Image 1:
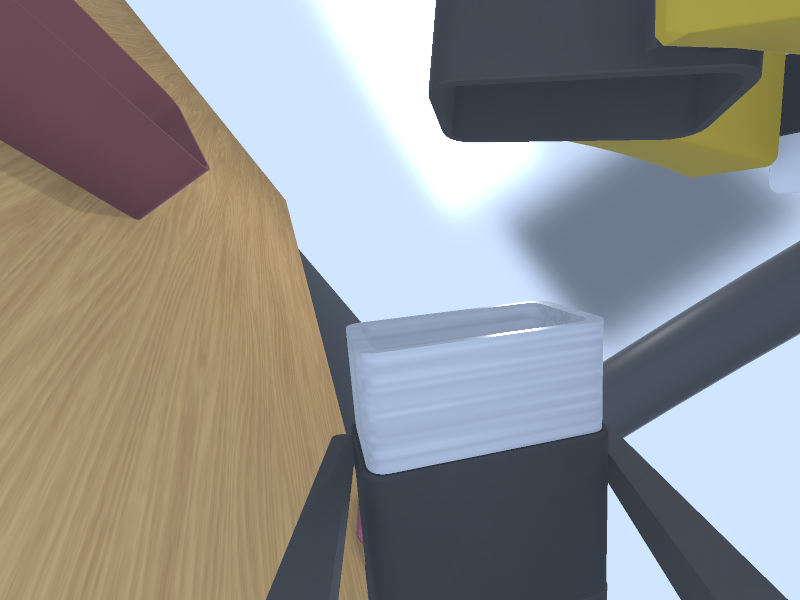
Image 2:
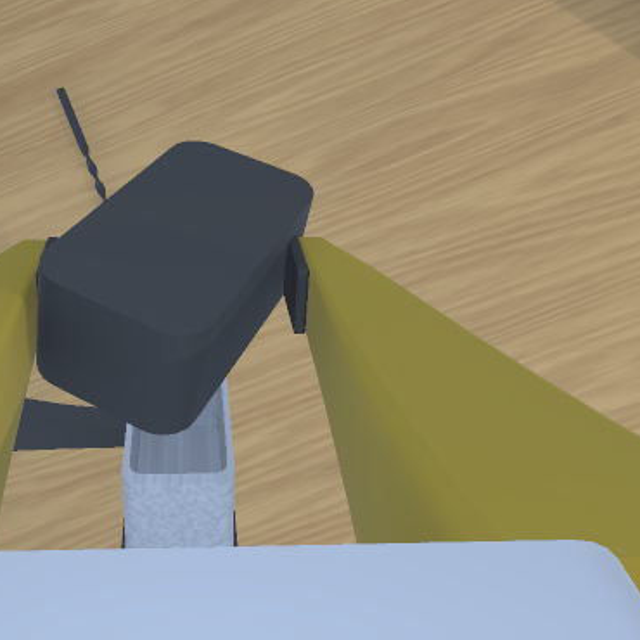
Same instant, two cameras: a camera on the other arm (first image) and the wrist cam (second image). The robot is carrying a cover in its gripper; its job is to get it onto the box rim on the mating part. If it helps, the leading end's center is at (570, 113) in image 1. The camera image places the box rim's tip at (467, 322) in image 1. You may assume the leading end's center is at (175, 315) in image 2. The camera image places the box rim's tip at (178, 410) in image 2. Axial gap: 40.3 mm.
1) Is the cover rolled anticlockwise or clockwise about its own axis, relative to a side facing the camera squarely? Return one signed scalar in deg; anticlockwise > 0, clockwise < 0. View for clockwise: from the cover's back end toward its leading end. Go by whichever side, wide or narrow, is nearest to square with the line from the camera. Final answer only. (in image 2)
-22

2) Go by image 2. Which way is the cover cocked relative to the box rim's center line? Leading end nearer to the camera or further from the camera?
Further

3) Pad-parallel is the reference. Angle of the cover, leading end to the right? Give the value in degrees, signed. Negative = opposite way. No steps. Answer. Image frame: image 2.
-7

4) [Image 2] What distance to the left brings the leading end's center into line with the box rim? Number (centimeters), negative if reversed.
0.0

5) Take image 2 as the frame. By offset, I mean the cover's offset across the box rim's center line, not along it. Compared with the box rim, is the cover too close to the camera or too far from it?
Too close

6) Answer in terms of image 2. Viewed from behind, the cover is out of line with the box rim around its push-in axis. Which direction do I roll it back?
Counterclockwise

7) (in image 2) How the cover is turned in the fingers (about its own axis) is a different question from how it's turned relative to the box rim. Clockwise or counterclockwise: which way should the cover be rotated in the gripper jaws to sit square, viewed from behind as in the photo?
Counterclockwise

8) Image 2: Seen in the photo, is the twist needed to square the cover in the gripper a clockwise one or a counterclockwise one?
It's a counterclockwise twist.
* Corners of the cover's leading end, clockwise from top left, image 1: (421, 82), (781, 62), (695, 139), (446, 143)
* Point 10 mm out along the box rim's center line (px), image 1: (465, 274)
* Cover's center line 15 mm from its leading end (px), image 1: (577, 38)
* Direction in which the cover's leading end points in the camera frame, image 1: [-0.08, 1.00, 0.01]
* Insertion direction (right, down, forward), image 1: [0.08, 0.98, 0.18]
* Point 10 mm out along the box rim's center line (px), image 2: (178, 375)
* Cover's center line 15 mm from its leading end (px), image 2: (185, 253)
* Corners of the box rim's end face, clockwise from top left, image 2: (133, 354), (224, 353), (235, 482), (120, 484)
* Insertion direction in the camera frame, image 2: [0.00, 0.91, 0.41]
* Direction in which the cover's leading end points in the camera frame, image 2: [-0.13, 0.81, 0.57]
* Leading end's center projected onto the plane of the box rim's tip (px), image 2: (177, 481)
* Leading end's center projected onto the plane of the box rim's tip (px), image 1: (571, 308)

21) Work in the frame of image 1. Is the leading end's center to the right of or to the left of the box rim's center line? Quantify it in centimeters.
2.1 cm right

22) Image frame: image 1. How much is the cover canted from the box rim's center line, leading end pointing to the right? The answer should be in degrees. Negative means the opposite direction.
-6

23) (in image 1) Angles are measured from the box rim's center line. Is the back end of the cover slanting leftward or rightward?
It slants rightward.
